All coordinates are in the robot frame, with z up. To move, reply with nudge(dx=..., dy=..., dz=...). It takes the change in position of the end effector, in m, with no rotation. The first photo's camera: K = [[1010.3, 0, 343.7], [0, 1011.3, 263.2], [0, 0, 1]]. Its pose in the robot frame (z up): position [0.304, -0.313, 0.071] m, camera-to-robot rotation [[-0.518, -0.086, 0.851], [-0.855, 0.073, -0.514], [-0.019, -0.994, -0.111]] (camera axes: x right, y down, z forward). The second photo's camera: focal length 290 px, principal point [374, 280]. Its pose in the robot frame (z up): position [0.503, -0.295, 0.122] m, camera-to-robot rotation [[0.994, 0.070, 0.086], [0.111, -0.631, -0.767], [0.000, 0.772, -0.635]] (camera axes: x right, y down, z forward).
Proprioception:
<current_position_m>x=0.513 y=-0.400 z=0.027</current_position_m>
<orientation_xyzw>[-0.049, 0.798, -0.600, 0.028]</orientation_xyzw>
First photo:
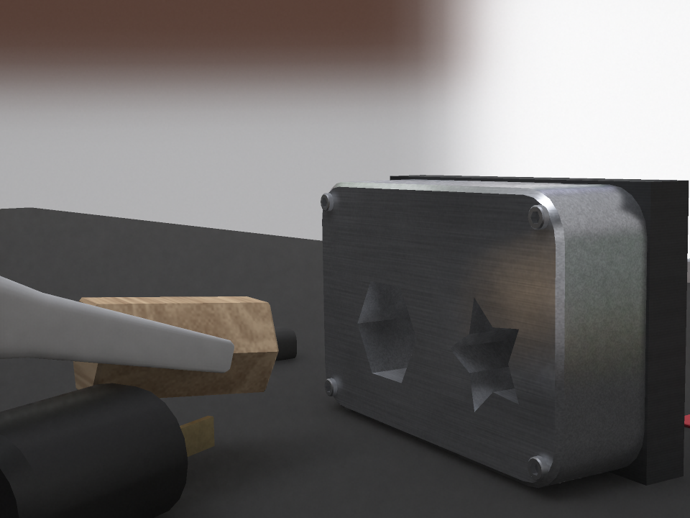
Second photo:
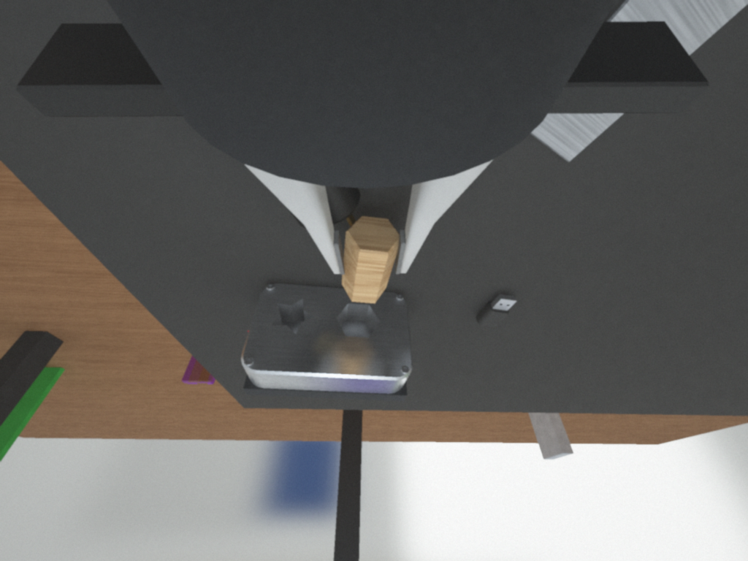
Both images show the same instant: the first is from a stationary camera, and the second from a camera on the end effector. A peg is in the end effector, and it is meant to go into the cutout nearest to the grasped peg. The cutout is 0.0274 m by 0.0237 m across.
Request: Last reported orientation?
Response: [-0.049, 0.798, -0.600, 0.028]
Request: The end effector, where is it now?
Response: x=0.513 y=-0.400 z=0.027
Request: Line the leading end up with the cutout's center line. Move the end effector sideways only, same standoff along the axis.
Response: nudge(dx=0.000, dy=0.000, dz=-0.001)
